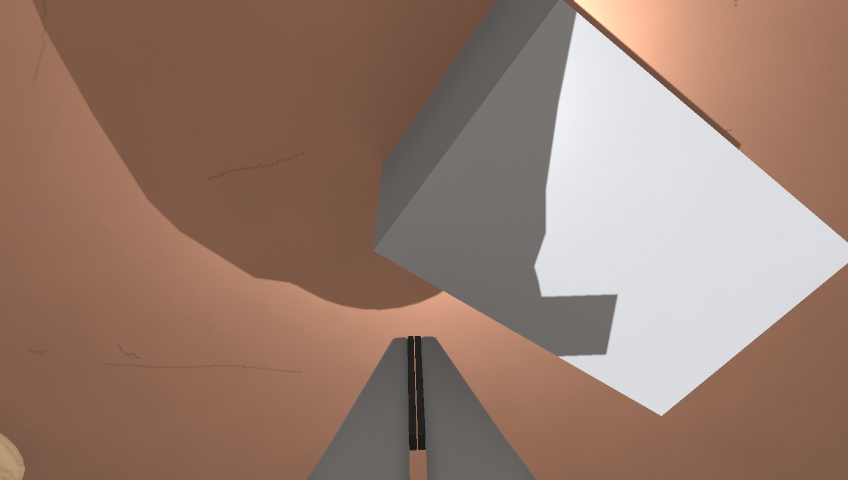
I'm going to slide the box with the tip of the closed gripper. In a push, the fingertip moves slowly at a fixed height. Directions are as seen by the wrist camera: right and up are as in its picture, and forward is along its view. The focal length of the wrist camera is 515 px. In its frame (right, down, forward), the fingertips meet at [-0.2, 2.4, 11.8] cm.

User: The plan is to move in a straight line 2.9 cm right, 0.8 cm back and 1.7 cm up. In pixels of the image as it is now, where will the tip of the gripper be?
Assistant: [547, 271]

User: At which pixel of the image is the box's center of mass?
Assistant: [583, 202]

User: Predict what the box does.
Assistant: It slides along with almost no turn.

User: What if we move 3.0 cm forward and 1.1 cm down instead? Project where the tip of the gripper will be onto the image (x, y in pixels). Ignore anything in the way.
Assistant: [416, 359]

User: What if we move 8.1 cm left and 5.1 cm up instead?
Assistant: [61, 120]

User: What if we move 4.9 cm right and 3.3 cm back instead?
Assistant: [710, 383]

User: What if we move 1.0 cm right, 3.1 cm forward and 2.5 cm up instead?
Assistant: [451, 235]

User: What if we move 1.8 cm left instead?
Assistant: [336, 343]

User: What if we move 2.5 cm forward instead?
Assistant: [417, 325]

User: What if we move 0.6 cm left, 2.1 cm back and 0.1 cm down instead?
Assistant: [382, 370]
